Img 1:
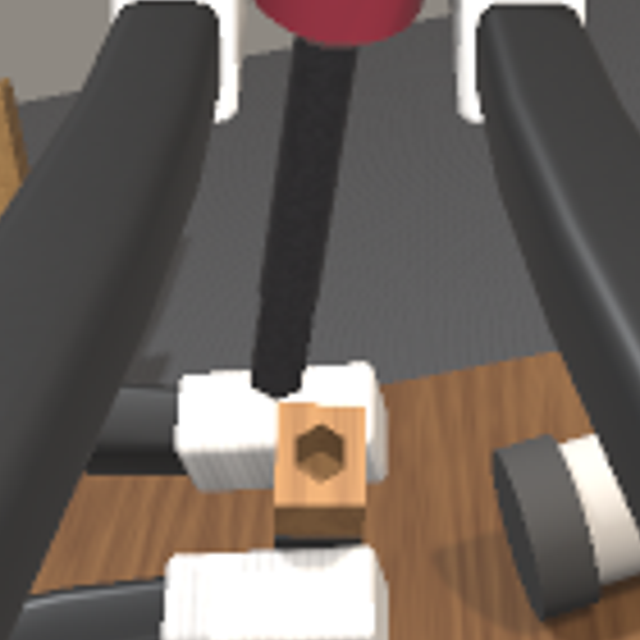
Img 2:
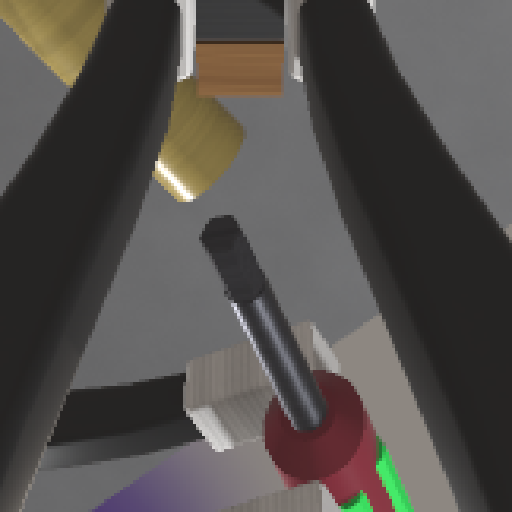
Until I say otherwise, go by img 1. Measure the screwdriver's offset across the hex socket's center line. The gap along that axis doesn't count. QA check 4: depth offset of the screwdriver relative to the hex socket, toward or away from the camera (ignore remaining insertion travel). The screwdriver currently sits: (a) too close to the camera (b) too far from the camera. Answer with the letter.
a
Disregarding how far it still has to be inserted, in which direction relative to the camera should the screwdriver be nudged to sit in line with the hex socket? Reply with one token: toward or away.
away
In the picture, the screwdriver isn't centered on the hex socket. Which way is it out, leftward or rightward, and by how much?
Leftward, 4 mm
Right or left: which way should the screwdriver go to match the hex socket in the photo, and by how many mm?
Right, 4 mm
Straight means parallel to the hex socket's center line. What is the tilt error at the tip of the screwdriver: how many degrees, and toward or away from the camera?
16° toward the camera
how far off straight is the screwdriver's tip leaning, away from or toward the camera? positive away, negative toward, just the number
-16°
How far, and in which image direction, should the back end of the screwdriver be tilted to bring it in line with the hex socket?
6° to the left
